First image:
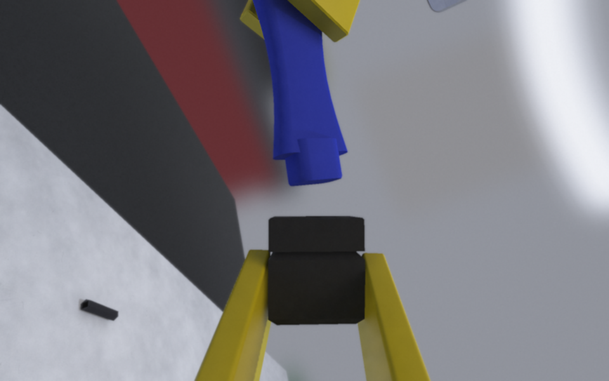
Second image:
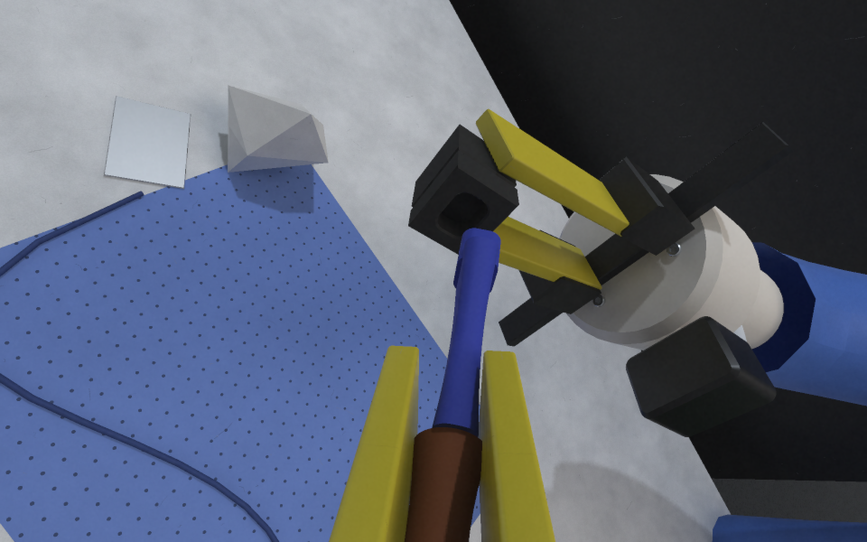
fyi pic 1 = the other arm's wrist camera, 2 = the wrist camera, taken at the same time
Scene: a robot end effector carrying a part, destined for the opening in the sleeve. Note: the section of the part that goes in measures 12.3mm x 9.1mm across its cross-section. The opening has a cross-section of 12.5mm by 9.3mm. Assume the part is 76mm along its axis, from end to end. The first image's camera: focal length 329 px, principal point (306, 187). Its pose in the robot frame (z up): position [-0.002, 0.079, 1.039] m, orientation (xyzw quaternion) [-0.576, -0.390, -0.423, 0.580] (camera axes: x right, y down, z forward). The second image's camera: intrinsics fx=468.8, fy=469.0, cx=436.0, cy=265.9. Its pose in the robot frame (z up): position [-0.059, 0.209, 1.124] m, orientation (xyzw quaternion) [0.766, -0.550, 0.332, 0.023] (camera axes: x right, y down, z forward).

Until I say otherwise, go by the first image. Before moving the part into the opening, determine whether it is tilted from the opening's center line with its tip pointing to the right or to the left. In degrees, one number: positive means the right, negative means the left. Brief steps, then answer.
Tip at (315, 182)
30 mm back along its center line: (297, 62)
If it were straight, that would be at (315, 59)
The difference has a component of 17.8 px to the left
At about 4.07 px/mm, that's 17.8 / 4.07 = 4.4 mm
Its rear end leans asin(4.4 / 30) = 8° that way, so its tip points to the right
So: 8

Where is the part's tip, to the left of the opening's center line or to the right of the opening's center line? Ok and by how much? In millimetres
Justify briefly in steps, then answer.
Tip at (315, 182), opening at (314, 216)
Gap along the axis ≈ 8.3 mm
Pushed straight in, it lands at (315, 217)
Its miss has a component of 1.7 px to the right
Scale that way ≈ 4.09 px/mm
Offset = 1.7 / 4.09 = 0.4 mm
So: 0.4 mm right

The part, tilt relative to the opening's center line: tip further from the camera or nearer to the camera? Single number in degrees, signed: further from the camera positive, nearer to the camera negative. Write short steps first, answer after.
If it were straight, the part would be seen about 95° from end-on
It's seen about 96° from end-on
Its rear end leans 96 - 95 = 1° further from the camera, so its tip points nearer to the camera
So: -1

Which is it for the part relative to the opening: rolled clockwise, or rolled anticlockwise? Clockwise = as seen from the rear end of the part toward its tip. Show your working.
Across its tip, its midline runs from (294, 184) to (335, 180)
Matched to the opening, that would run from (291, 185) to (339, 178)
So it's rolled about 28° anticlockwise
So: anticlockwise

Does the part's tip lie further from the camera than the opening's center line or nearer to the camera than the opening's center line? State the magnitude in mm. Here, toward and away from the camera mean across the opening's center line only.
5.1 mm nearer

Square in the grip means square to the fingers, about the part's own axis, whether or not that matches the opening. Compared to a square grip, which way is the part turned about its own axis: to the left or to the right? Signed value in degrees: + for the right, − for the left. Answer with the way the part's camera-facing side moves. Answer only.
-6
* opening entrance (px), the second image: (462, 216)
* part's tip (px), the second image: (479, 247)
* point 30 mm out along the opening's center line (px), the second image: (459, 303)
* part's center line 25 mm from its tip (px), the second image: (466, 333)
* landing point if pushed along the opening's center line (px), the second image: (478, 226)

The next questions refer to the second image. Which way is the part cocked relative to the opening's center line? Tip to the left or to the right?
right
